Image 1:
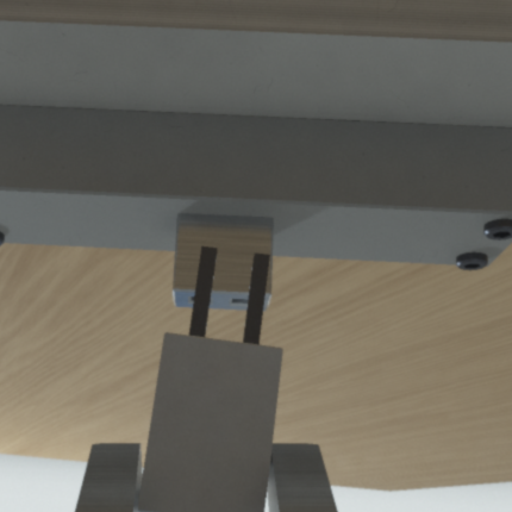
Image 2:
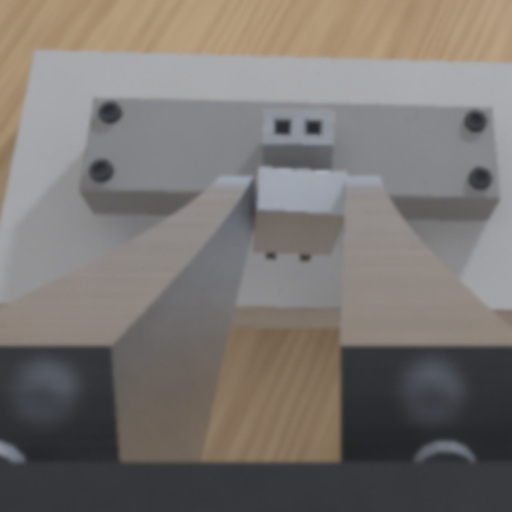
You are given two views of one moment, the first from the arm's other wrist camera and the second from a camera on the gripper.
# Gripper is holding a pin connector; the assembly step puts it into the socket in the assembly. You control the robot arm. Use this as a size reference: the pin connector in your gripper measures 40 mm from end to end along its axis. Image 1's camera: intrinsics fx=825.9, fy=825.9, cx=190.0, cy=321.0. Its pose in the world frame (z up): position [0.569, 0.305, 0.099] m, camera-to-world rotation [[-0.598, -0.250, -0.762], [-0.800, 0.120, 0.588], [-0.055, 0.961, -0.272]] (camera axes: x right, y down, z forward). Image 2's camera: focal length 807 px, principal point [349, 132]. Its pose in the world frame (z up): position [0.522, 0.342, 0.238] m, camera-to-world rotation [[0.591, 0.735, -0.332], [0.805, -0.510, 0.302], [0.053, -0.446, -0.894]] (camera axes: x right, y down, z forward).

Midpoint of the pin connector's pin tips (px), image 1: [235, 253]
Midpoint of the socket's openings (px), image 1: [221, 301]
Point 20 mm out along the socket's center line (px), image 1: [216, 403]
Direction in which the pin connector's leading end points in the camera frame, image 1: [0.14, -0.95, 0.27]
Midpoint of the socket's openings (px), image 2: [297, 126]
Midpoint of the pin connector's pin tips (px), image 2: [287, 255]
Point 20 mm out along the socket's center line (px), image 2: [297, 88]
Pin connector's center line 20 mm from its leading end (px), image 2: [294, 226]
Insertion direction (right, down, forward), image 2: [-0.05, 0.45, 0.89]
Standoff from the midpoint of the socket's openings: 3 mm
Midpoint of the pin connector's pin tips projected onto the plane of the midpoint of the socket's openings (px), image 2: [287, 259]
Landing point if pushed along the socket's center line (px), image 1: [236, 233]

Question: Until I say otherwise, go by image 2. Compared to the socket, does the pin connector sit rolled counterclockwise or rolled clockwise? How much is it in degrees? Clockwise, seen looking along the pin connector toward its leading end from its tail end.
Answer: 0°

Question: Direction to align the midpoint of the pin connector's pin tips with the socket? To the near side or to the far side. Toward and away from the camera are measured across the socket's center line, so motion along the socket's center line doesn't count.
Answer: Far side

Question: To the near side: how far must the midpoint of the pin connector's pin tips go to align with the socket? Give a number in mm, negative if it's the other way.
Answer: -35
